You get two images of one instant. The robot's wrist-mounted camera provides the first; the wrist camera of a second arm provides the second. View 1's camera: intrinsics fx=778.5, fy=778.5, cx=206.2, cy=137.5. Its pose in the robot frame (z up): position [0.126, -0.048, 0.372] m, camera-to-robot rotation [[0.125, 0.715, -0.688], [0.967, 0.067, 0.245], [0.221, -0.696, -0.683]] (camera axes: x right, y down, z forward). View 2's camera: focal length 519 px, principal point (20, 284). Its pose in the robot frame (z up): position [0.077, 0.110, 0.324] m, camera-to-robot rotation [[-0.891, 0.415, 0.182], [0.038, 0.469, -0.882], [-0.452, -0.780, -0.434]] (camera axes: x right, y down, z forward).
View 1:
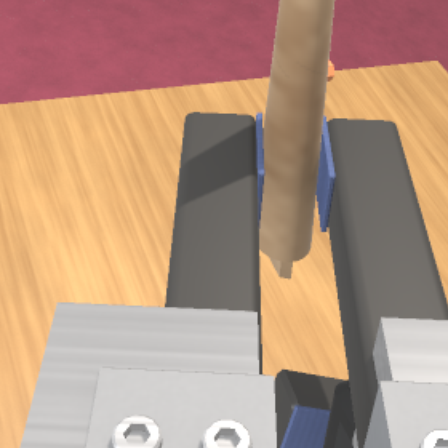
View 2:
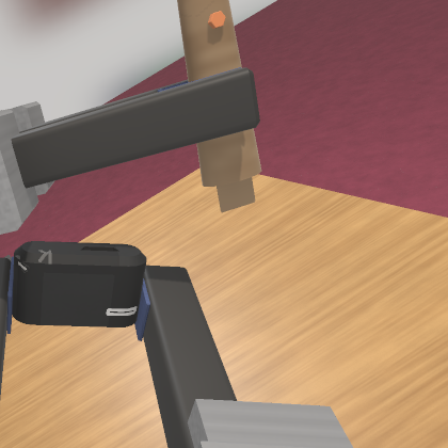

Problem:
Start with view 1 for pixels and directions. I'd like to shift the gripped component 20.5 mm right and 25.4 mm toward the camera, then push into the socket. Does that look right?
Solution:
Not yet. Swing the gripped component's back end 21 deg away from the camera, pivoting on its tip. Turn it 8 deg clockwise, as seen from its back end. Then make that move, and slide it straight in.
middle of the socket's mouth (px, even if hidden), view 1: (382, 411)
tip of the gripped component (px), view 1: (277, 264)
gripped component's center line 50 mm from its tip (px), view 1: (306, 8)
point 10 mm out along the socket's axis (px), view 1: (395, 350)
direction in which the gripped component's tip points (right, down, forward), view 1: [-0.03, 0.82, 0.58]
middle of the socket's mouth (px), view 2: (99, 248)
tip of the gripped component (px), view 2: (236, 207)
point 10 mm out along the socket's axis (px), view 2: (104, 205)
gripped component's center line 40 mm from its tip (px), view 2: (205, 20)
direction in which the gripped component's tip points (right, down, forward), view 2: [0.28, 0.91, 0.30]
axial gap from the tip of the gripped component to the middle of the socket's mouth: 7.8 mm
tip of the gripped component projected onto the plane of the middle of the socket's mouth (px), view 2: (228, 238)
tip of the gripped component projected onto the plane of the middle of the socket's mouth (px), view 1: (270, 303)
